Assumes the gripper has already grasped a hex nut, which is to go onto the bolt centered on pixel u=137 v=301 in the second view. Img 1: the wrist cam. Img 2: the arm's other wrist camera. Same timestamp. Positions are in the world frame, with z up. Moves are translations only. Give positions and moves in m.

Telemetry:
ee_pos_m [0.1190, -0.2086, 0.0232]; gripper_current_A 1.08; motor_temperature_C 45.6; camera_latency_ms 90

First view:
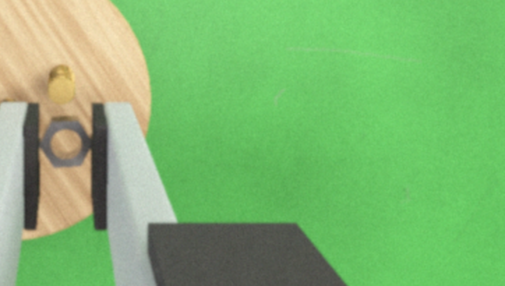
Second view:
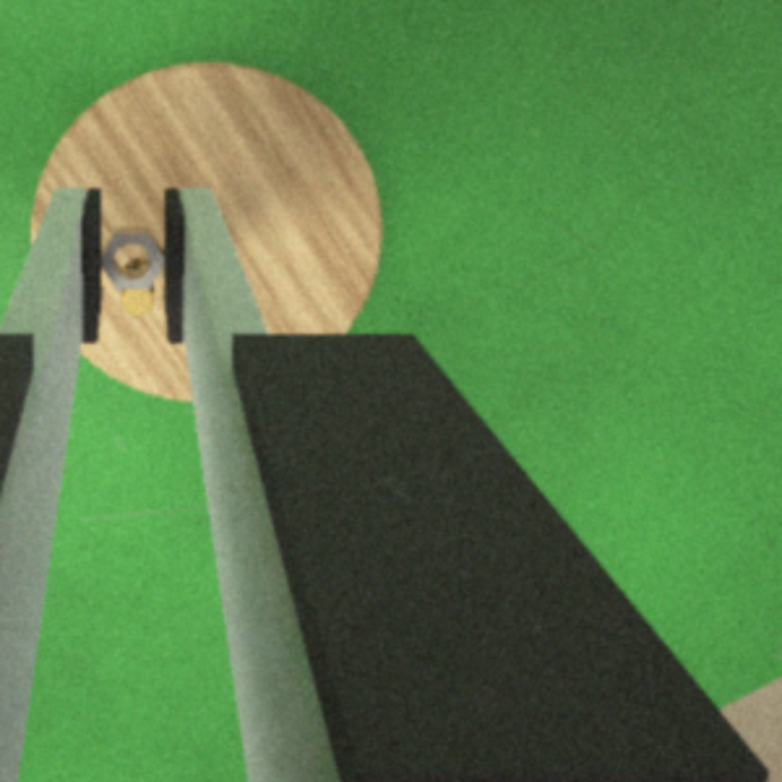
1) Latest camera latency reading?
90 ms
